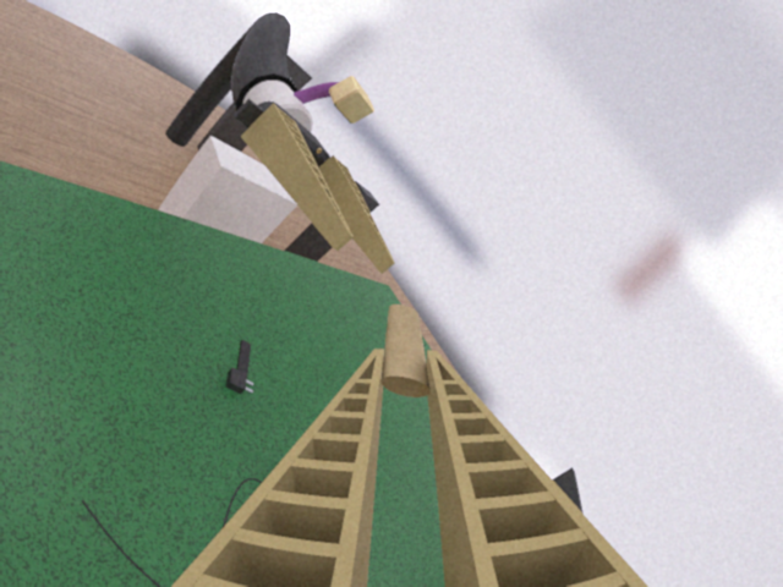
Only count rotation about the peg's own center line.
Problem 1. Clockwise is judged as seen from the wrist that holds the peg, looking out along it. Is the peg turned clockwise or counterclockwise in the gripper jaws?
Clockwise
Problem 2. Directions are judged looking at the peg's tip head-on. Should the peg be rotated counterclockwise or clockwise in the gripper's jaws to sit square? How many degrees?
Clockwise, 15°
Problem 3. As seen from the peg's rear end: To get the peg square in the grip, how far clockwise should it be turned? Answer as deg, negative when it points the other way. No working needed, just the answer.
-15
